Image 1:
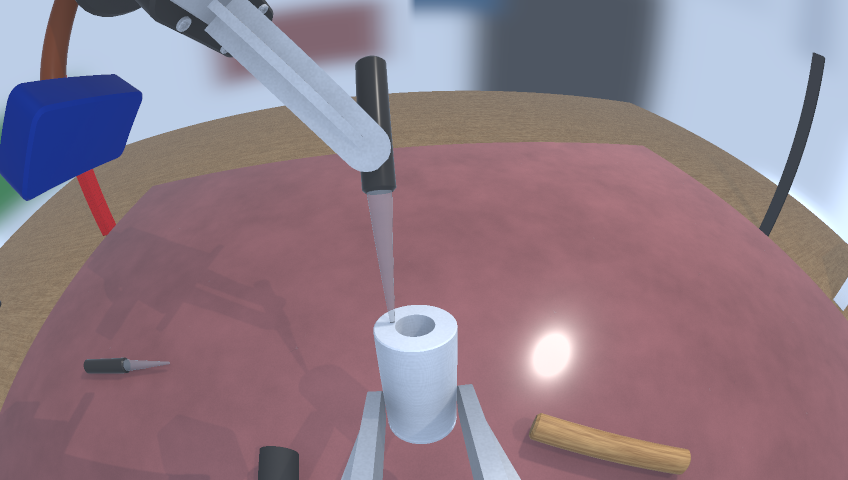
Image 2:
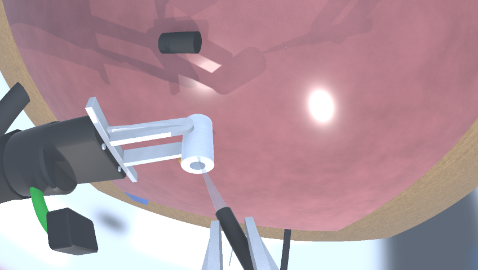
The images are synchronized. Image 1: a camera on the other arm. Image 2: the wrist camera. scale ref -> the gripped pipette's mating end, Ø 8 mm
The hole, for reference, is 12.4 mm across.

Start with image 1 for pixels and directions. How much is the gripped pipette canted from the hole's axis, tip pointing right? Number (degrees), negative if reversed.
+1

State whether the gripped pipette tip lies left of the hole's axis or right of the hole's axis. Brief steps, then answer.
Tip at (392, 322), hole at (415, 325)
Gap along the axis ≈ 0.4 mm
Pushed straight in, it lands at (392, 323)
Its miss has a component of 22.1 px left
Scale that way ≈ 3.22 px/mm
Offset = 22.1 / 3.22 = 6.9 mm
=> left

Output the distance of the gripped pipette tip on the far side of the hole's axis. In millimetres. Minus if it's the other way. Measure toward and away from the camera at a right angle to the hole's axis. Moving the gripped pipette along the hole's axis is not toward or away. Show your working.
Image 1: tip at (392, 322), hole at (415, 325)
Image 2: tip at (199, 161), hole at (197, 165)
Let g be the gap along the axis, d the offset away from image 1's camera, and s the offset to the right in image 1
s ≈ -6.9 mm
In image 1 it looks 1.4 mm out along the axis: 0.83 g + 0.55 d + 0.02 s = 1.4
In image 2 it looks 1.4 mm across the axis (right is positive): 0.99 d + 0.11 s = 1.4
Solving: g = 0.4 mm, d = 2.2 mm
=> +2.2

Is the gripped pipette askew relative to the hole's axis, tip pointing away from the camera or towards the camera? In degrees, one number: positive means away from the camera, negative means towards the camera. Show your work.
If it were straight, the gripped pipette would be seen about 57° from end-on
It's seen about 77° from end-on
Its tail end leans 77 - 57 = 20° away from the camera, so its tip points towards the camera
=> -20
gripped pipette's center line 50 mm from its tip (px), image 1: (377, 163)
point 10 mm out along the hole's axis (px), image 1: (413, 297)
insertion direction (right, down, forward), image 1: [0.05, 0.95, 0.32]
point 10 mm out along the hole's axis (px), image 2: (197, 177)
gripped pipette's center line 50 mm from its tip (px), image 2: (228, 222)
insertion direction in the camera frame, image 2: [-0.13, -0.76, 0.64]
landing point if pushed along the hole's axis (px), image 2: (199, 161)

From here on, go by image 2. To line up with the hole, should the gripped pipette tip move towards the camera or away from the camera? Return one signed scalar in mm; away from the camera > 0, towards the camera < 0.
+7.1
